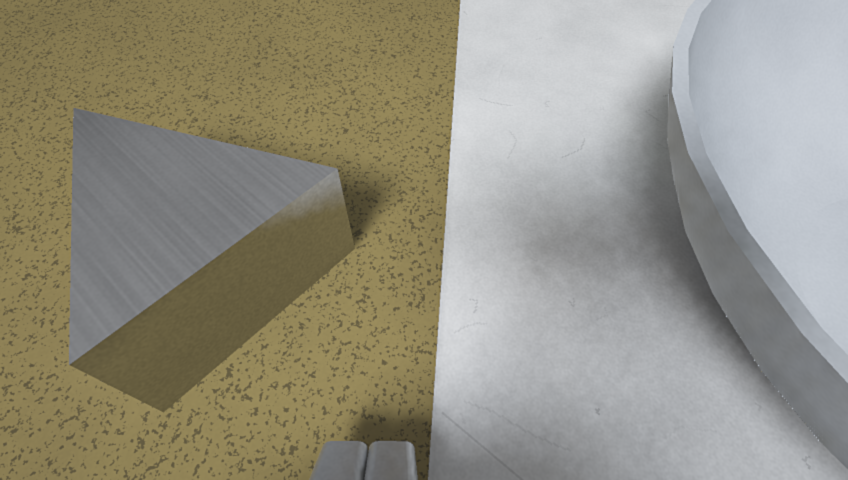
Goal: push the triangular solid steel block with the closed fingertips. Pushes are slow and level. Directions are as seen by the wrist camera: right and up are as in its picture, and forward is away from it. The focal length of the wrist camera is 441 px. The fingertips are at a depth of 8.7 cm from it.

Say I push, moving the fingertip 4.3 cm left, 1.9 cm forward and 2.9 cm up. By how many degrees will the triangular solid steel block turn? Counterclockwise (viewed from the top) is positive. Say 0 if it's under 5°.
-23

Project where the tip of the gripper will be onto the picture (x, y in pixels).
(202, 298)
